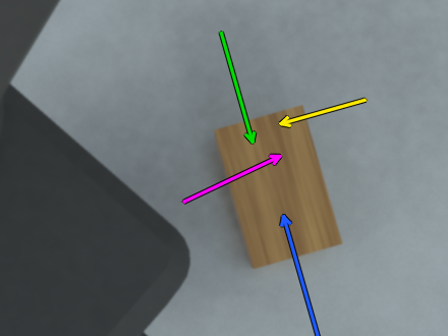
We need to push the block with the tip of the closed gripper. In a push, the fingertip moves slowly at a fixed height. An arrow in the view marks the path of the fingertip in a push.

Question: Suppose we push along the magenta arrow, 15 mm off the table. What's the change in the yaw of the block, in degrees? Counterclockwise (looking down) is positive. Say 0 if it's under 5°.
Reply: -51
